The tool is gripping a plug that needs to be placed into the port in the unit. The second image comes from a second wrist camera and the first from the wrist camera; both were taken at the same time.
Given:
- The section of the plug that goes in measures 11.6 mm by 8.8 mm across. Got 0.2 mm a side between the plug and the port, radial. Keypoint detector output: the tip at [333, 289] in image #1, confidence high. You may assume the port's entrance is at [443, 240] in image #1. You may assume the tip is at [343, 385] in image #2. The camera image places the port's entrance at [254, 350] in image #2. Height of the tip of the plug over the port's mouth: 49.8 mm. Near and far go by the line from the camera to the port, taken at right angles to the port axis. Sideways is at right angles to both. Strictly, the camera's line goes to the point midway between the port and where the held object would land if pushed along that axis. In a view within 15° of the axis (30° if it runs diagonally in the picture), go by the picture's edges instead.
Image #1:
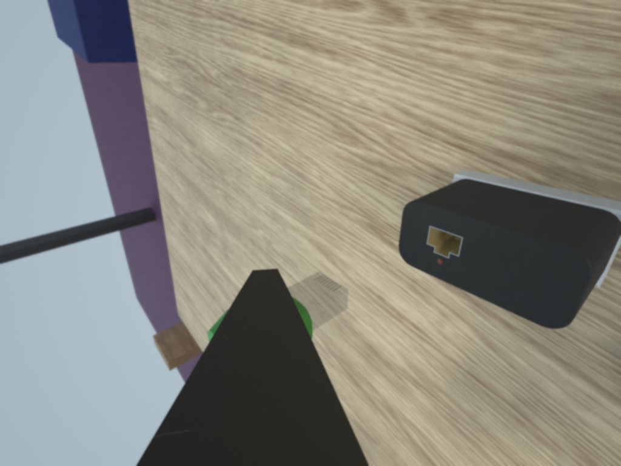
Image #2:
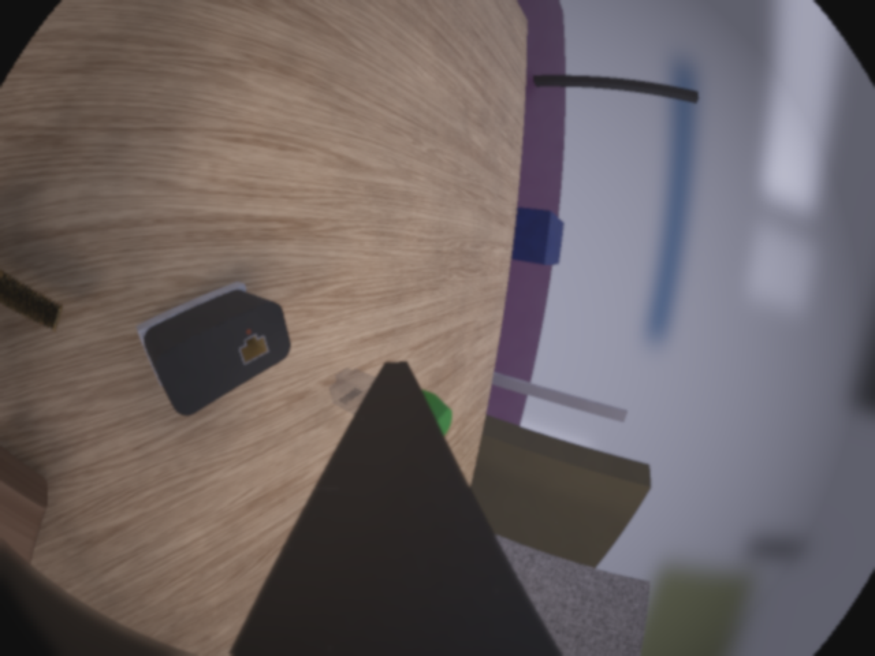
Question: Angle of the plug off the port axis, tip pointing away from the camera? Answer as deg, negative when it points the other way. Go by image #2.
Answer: 0.1

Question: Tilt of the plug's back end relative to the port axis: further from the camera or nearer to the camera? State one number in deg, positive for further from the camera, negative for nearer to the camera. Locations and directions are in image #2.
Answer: -0.1

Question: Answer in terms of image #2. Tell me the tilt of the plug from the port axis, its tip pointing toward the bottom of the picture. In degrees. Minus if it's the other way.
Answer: 0.0

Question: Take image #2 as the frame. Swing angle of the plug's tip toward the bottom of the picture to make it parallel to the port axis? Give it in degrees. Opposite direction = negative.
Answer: 0.0

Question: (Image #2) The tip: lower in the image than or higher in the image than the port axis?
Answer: higher

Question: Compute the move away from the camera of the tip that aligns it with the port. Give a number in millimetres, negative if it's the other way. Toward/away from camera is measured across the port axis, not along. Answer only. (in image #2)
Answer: -4

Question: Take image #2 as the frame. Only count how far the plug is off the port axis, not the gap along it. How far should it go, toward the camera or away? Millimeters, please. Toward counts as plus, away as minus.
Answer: +4 mm
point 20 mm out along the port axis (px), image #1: [412, 260]
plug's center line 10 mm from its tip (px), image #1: [306, 304]
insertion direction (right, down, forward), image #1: [0.75, -0.31, 0.58]
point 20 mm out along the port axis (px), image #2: [278, 365]
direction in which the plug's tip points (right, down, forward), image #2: [-0.85, -0.22, 0.47]
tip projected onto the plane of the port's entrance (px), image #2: [266, 344]
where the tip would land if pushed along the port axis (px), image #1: [428, 234]
